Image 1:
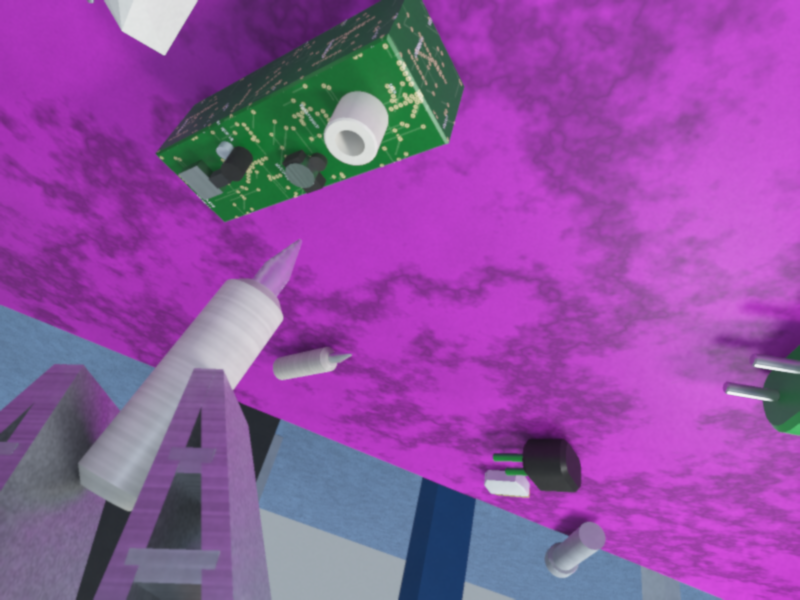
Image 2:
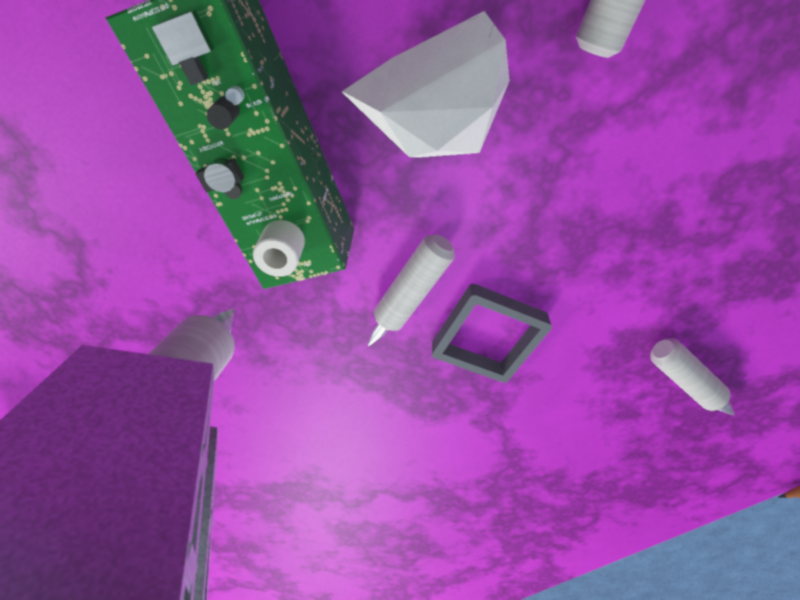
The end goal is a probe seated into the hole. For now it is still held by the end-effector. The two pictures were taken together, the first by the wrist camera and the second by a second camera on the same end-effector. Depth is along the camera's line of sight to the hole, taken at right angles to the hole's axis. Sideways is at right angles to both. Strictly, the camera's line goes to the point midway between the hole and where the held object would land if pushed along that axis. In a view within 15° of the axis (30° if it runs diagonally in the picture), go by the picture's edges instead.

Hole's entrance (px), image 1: [350, 143]
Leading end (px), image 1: [300, 240]
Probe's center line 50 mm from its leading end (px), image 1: [110, 491]
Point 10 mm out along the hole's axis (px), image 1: [336, 173]
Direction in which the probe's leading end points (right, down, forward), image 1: [0.44, -0.76, 0.48]
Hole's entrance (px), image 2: [275, 258]
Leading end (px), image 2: [232, 310]
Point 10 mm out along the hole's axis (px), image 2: [265, 280]
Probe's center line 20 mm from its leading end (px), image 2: [193, 355]
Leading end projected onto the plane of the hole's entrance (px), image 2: [262, 247]
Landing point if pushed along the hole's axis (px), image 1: [340, 155]
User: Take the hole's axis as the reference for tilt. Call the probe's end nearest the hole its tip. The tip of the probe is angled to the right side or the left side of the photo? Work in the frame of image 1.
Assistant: It is angled to the right side.
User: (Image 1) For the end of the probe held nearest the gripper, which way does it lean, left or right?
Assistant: left
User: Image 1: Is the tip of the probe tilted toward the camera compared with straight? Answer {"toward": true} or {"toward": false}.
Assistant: {"toward": true}
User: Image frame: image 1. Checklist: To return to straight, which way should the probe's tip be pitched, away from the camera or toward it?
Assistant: The tip should be pitched 10° away from the camera.
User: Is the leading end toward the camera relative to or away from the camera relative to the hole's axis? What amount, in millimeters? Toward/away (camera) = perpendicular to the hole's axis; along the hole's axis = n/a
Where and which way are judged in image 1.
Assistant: Away, 4 mm
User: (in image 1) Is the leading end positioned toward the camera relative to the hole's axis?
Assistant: No
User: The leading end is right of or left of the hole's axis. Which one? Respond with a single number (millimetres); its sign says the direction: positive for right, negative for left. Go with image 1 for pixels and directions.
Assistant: -1
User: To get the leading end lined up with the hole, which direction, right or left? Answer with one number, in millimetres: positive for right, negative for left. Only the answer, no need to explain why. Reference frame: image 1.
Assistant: 1
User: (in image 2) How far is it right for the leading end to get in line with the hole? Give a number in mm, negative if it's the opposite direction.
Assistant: 4
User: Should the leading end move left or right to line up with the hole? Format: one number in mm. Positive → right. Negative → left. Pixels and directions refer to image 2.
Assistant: 4
